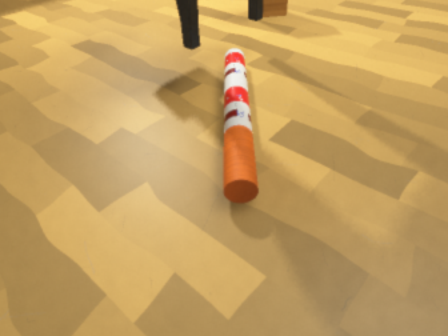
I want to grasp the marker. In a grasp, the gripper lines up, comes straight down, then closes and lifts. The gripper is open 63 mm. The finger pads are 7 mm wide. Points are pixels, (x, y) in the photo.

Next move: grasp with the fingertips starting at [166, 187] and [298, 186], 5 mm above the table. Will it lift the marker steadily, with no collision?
Yes.
